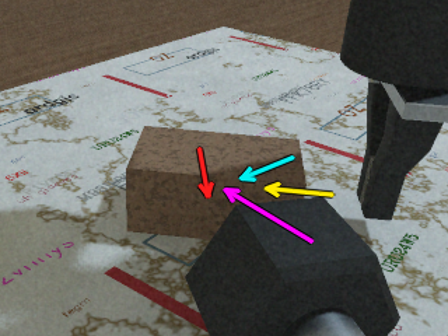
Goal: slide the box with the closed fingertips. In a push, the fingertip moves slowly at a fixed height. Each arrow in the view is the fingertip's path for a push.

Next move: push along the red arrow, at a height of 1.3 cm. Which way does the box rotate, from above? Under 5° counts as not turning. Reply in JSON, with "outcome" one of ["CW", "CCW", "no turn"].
{"outcome": "CCW"}
